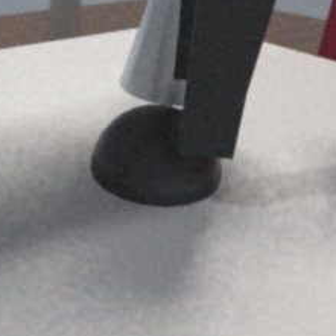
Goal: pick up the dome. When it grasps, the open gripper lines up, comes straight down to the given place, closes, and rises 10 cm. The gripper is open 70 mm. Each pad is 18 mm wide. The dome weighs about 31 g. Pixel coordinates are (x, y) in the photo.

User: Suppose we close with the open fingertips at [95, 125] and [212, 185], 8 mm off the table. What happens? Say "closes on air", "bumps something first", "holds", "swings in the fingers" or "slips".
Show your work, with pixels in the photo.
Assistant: Way in: clear.
The fingers overlap it by 21 mm from their tips.
Width at the pads: 55 mm
Once gripped, the pads press on it about 15° from head-on.
Weight: about 31 g
Center of mass: [156, 147], 2 mm horizontally from the middle of where it's gripped
The pads can hold that.
Answer: holds
